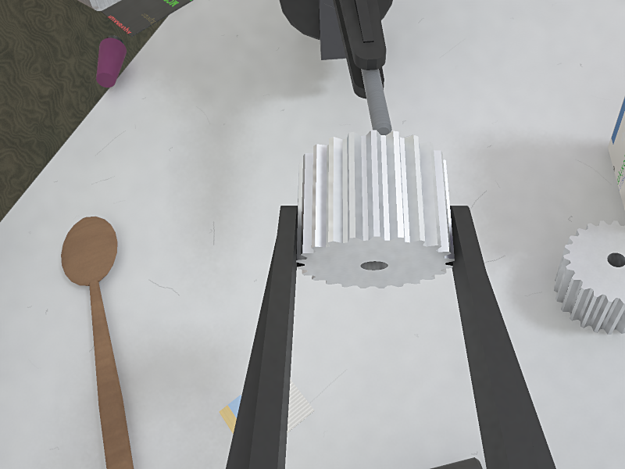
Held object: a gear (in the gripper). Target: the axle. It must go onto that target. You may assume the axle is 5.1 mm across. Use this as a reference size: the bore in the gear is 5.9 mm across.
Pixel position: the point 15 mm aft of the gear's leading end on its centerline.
(373, 230)

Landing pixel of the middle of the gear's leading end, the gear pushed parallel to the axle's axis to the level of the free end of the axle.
(360, 110)

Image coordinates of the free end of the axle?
(382, 132)

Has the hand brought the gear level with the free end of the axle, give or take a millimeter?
no

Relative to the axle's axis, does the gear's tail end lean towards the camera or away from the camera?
away

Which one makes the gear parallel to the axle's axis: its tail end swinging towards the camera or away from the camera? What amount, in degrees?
towards, 14°

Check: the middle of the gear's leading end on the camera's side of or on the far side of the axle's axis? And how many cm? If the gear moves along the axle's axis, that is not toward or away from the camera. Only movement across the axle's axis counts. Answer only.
camera's side, 0.91 cm

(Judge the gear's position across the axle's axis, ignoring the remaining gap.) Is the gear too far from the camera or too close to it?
Too close to the camera, by 9.1 mm.

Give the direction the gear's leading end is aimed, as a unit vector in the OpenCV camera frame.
[0.01, -0.92, 0.40]

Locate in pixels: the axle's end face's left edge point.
(376, 133)

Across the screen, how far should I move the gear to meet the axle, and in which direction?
4.5 mm to the right

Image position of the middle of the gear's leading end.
(371, 170)
